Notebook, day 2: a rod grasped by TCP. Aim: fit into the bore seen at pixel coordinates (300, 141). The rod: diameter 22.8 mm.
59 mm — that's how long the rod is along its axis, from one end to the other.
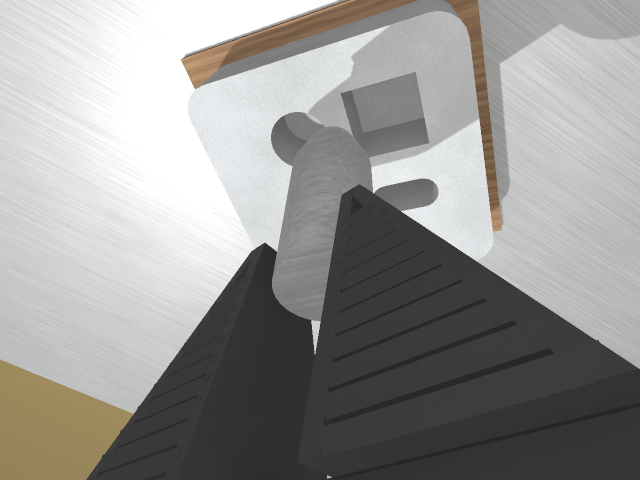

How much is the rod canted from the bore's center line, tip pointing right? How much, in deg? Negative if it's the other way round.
-6
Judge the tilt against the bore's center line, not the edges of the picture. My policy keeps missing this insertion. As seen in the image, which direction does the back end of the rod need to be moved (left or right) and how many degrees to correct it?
Left, 6 degrees
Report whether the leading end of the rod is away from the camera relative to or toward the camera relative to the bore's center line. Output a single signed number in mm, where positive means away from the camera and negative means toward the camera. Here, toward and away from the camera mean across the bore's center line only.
-16.8
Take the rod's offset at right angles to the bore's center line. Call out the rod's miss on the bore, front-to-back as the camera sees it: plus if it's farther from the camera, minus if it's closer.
-16.8 mm
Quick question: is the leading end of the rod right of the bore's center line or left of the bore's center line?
Right
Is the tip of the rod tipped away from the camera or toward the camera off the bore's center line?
Toward
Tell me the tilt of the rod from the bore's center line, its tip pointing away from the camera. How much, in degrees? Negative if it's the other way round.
-3
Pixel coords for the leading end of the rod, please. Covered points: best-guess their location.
(333, 146)
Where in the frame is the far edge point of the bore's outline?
(292, 166)
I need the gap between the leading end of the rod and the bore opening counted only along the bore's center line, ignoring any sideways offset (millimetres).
30.8 mm
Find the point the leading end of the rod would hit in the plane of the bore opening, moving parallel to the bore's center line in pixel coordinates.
(342, 112)
